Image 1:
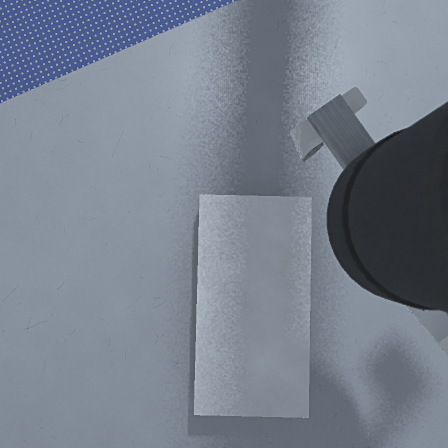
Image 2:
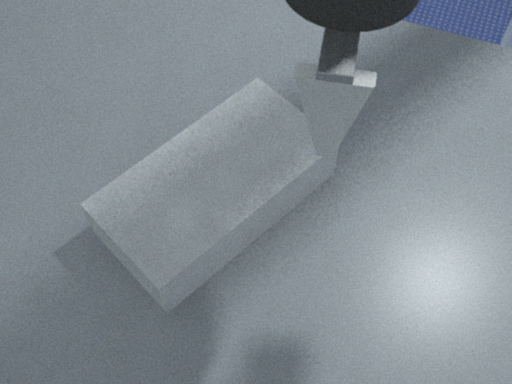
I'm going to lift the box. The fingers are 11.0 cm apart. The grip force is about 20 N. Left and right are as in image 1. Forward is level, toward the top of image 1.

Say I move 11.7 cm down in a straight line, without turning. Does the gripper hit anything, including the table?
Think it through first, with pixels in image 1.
Path of the gripper's tip: (358, 227) to (321, 233)
Height above the table: 15.1 cm to 3.4 cm
Nothing is in the way.
Answer: No.
